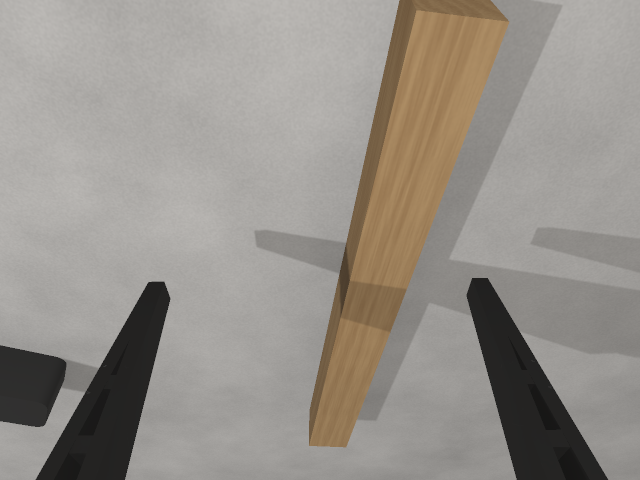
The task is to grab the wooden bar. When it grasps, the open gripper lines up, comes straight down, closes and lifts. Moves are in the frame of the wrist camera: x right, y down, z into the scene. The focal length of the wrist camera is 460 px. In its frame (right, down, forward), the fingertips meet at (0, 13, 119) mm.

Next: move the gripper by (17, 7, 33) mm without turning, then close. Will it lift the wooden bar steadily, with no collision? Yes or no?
Yes
